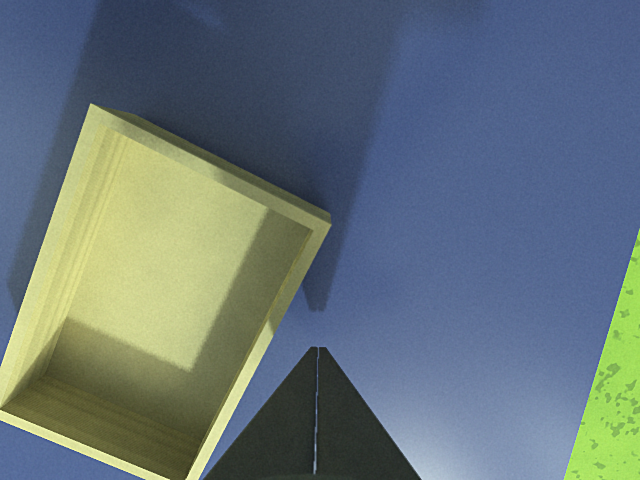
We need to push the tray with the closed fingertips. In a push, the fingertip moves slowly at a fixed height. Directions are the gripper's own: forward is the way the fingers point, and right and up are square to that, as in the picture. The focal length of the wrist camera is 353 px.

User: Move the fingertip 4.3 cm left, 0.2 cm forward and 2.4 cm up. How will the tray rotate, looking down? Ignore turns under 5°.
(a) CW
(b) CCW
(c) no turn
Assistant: b

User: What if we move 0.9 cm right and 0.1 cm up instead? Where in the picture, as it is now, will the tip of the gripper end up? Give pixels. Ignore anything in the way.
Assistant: (342, 356)

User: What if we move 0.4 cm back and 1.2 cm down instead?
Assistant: (317, 391)
